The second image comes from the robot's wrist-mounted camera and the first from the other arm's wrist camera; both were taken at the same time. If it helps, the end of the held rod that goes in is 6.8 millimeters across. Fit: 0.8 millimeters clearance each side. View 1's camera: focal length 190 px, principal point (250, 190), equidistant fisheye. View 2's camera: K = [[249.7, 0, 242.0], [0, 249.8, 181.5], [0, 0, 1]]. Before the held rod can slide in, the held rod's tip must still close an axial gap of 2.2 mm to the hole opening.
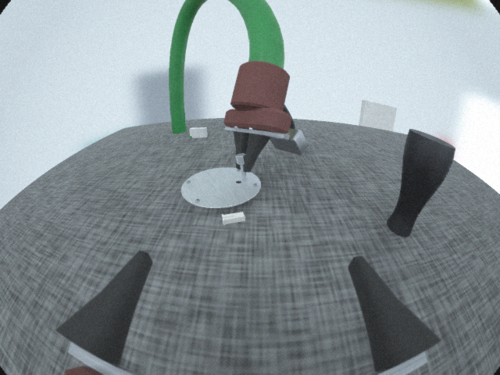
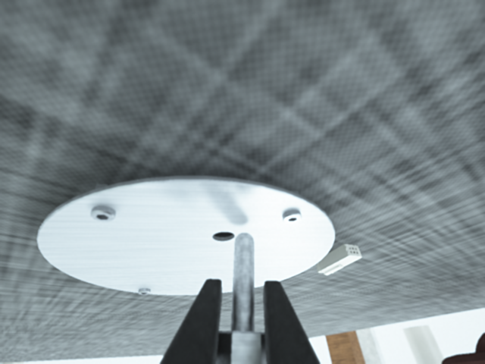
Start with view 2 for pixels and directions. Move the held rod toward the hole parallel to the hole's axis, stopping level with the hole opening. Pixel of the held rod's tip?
(244, 227)

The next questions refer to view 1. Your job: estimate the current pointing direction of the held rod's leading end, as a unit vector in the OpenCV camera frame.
[0.14, 0.86, 0.49]

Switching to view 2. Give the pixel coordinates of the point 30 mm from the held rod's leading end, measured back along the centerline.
(242, 335)

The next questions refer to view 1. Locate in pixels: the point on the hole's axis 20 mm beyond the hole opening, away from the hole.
(238, 169)

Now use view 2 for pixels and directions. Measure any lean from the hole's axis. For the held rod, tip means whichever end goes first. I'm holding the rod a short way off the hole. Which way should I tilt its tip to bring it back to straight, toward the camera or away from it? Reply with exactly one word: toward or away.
away

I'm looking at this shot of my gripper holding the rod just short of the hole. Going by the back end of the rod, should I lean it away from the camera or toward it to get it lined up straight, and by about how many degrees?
Toward the camera, 6°

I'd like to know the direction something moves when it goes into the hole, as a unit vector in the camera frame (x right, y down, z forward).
[-0.08, -0.80, 0.60]

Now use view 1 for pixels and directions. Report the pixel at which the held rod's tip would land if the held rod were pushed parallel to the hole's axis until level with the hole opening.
(245, 182)

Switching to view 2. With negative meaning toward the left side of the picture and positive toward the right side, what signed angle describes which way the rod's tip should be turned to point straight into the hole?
-6°

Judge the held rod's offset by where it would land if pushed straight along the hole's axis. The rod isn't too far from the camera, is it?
No, it isn't.

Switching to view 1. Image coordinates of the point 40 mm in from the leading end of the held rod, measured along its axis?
(240, 155)

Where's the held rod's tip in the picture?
(245, 181)

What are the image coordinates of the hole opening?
(238, 182)

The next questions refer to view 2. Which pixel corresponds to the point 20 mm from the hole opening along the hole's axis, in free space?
(225, 294)

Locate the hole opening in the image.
(223, 236)

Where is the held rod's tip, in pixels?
(244, 232)

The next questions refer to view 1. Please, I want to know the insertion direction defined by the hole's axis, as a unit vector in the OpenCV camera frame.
[0.00, 0.86, 0.51]

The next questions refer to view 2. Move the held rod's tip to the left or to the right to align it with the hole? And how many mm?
Left, 7.5 mm

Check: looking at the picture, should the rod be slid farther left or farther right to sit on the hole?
Farther left

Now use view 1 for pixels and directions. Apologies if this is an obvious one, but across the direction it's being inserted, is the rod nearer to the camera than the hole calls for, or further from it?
nearer
